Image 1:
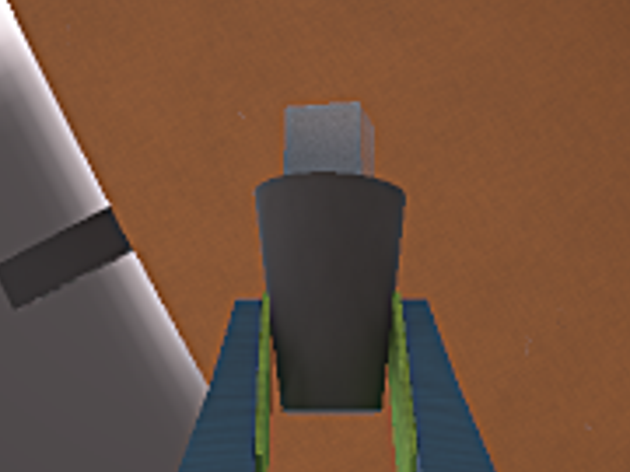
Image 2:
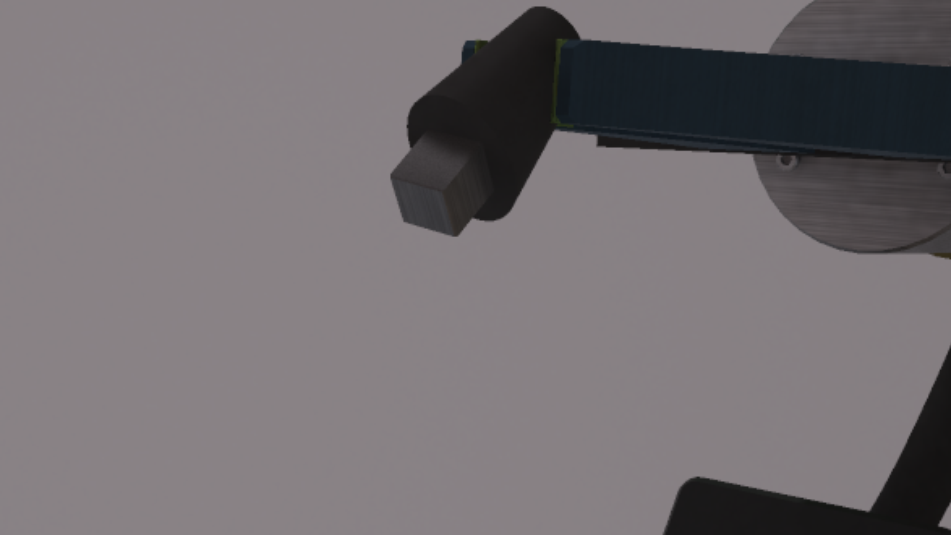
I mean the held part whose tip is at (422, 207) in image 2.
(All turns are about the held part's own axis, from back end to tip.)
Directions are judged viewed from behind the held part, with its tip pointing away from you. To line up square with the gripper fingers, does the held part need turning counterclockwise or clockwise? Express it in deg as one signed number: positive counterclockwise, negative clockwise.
-13
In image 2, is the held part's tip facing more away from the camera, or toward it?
Toward
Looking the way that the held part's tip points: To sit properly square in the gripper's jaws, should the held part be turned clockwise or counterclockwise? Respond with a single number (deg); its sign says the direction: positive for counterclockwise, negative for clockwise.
-13
